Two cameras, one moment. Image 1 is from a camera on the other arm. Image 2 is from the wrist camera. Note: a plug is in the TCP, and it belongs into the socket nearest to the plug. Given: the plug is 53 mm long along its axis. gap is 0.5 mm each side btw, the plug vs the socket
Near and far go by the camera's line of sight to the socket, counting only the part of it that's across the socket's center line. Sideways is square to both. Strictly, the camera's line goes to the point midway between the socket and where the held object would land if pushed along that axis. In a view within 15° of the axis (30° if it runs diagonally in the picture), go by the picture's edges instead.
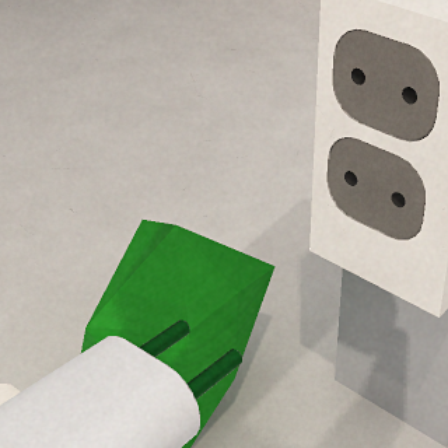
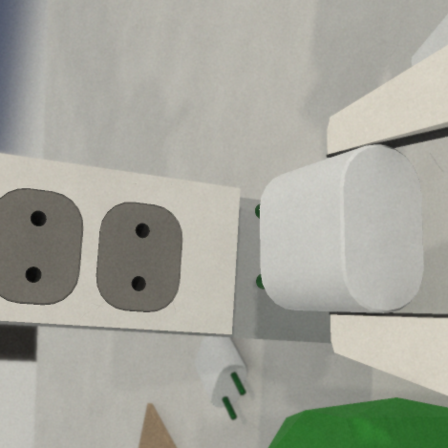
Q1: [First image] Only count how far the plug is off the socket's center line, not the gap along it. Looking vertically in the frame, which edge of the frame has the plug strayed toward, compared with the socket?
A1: The bottom edge

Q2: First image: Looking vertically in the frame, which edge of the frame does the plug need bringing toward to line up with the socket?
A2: The top edge

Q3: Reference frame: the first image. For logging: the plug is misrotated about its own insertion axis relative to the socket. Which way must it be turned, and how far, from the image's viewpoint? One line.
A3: clockwise 5 degrees

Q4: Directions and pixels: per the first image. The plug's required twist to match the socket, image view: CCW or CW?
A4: CW

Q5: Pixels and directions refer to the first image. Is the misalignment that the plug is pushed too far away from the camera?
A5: Yes

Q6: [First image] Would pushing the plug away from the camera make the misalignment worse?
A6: Yes

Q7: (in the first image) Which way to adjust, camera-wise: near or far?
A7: Near.
